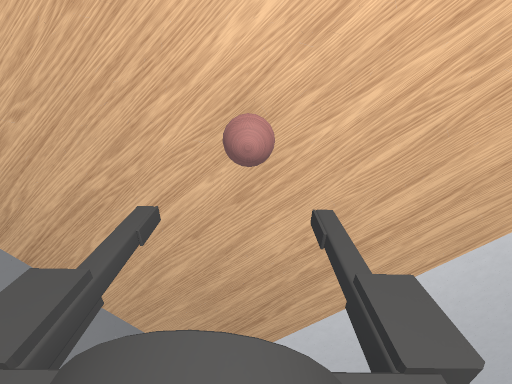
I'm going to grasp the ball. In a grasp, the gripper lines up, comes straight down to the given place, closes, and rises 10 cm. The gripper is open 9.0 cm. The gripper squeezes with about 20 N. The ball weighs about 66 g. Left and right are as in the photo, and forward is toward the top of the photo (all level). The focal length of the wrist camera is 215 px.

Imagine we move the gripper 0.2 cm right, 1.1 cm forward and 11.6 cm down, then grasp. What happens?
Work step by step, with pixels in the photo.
Open fingertips: (203, 145) and (288, 147)
Their height above the table: 5.2 cm
Way in: clear.
The fingers overlap it by 0.8 cm from their tips.
They meet a corner or a slope.
That's too steep for friction to hold.
Answer: It slips out of the fingers as they lift.
